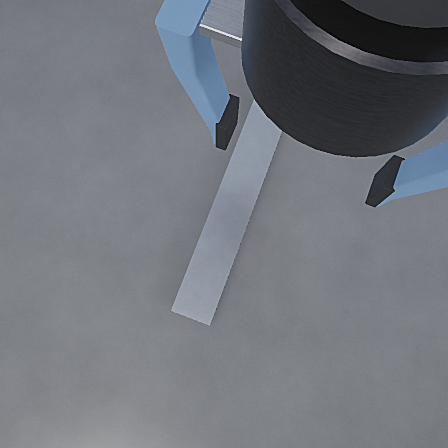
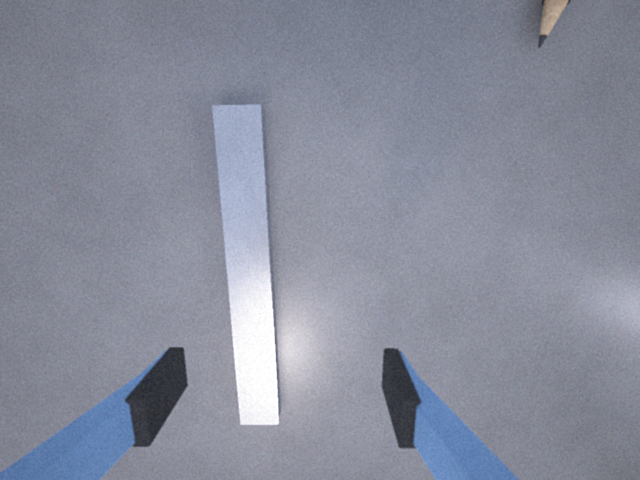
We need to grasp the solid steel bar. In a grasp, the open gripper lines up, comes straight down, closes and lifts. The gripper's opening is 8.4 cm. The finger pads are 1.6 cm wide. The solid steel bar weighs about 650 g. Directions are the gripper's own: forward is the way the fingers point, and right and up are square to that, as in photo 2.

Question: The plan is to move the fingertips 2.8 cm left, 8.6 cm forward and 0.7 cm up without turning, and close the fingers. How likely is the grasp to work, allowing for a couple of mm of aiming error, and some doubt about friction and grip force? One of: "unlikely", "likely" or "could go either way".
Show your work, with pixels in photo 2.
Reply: Open fingertips: (199, 280) and (319, 281)
Their height above the table: 0.3 cm
Way in: clear.
The fingers overlap it by 1.0 cm from their tips.
Width at the pads: 2.8 cm
Once gripped, the pads press on it head-on.
Weight: about 650 g
Center of mass: (251, 280), 0.1 cm horizontally from the middle of where it's gripped
The pads can hold that.
Answer: likely

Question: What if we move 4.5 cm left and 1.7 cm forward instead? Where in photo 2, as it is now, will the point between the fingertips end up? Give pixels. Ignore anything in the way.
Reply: (195, 344)

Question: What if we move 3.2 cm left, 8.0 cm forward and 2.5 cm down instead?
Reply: (253, 326)

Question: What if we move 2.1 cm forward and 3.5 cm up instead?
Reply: (288, 274)

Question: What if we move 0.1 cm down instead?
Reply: (284, 368)
